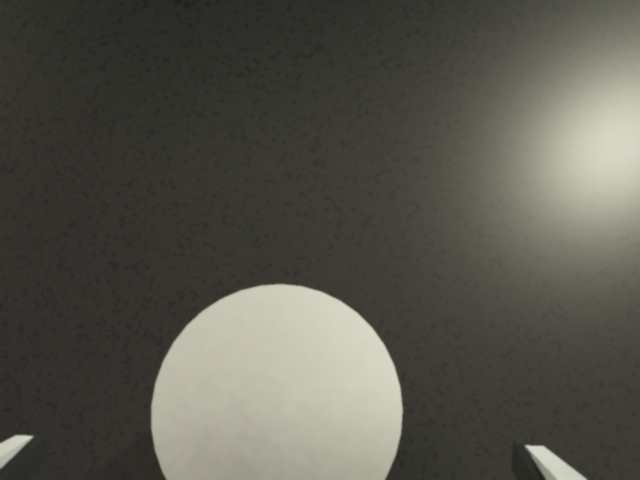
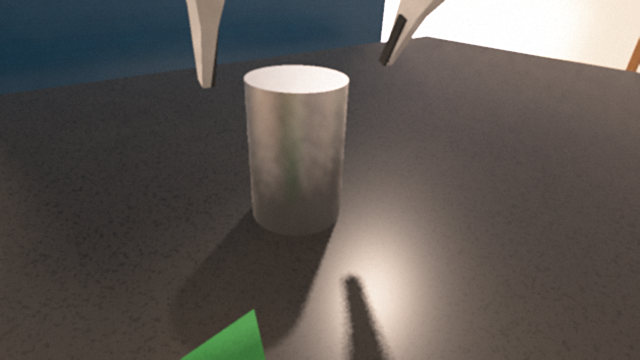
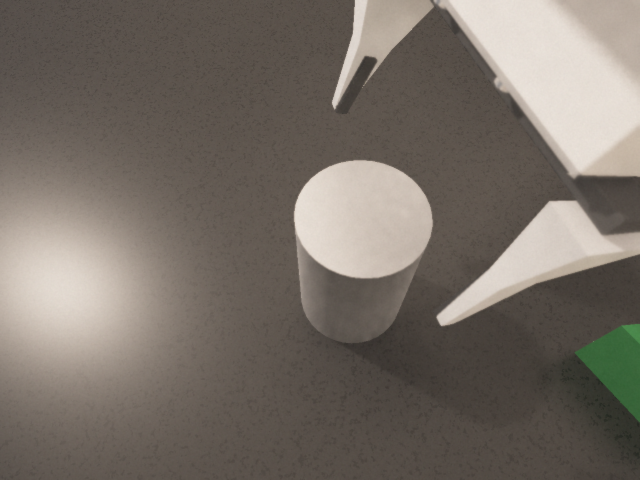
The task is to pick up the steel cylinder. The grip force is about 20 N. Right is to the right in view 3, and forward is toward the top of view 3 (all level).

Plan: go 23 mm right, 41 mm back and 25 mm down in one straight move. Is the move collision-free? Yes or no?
No
